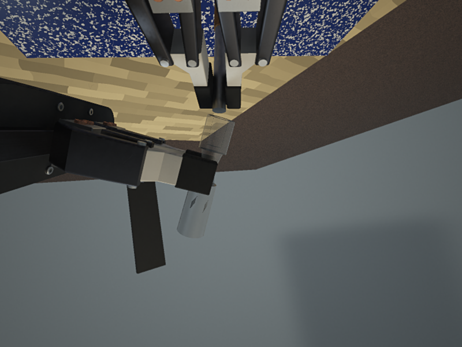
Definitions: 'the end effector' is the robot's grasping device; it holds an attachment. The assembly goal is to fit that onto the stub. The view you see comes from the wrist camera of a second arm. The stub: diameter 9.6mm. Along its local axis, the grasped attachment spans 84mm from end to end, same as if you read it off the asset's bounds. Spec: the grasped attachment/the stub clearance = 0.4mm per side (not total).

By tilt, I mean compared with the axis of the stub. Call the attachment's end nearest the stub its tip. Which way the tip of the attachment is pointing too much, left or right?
It points too much to the right.
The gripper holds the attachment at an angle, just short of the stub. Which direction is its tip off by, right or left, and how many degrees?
Right, 14 degrees
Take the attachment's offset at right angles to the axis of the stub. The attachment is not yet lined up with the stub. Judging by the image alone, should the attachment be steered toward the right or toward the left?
Toward the left
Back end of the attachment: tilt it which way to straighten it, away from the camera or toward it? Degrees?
Toward the camera, 17°
